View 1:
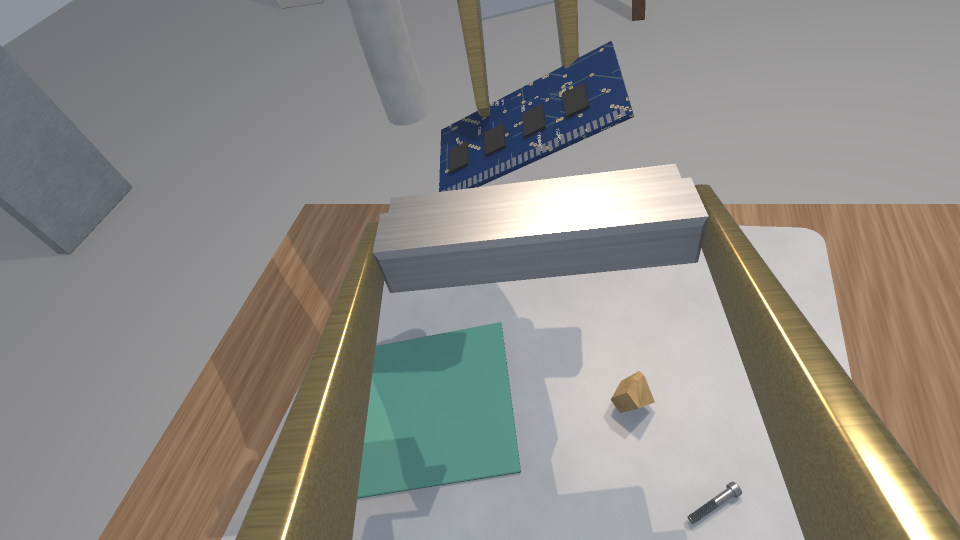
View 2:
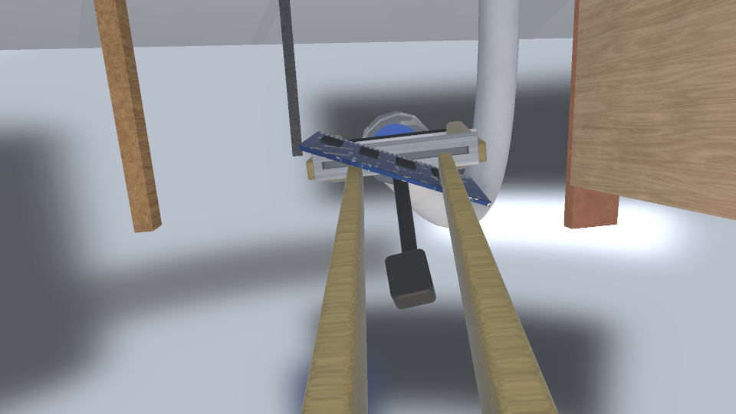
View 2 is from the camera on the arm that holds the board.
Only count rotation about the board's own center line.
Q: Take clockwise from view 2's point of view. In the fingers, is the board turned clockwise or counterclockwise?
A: Clockwise
